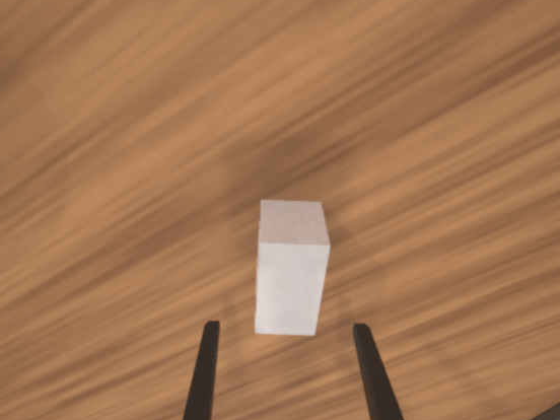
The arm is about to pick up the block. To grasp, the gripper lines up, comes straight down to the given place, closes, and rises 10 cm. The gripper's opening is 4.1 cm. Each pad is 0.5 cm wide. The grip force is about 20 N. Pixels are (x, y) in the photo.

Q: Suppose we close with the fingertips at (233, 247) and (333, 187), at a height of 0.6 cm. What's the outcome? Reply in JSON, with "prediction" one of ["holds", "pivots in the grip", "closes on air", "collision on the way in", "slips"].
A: {"prediction": "slips"}
